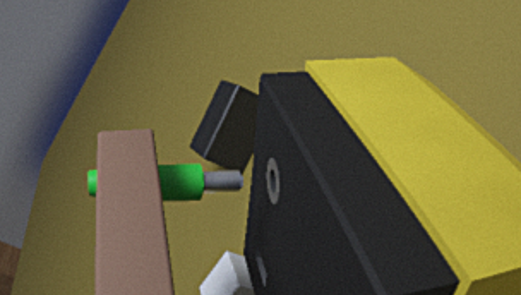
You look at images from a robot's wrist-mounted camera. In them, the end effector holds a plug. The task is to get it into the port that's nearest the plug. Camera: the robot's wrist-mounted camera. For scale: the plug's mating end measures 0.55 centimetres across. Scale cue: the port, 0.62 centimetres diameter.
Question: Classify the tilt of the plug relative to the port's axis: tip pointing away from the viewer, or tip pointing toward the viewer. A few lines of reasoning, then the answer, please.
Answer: If it were straight, the plug would be seen about 78° from end-on
It's seen about 74° from end-on
Its tail end leans 78 - 74 = 4° toward the viewer, so its tip points away from the viewer
Final answer: Away
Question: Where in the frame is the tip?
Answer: [241, 180]
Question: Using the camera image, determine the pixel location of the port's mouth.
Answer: [272, 180]
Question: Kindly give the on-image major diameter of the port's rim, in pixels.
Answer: 24 px
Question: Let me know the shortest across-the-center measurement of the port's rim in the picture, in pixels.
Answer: 6 px
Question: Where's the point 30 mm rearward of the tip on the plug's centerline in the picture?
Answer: [124, 183]
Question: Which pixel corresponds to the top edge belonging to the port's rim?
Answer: [272, 169]
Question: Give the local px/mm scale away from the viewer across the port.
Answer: 1.0
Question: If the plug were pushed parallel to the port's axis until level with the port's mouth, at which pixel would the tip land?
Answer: [272, 178]
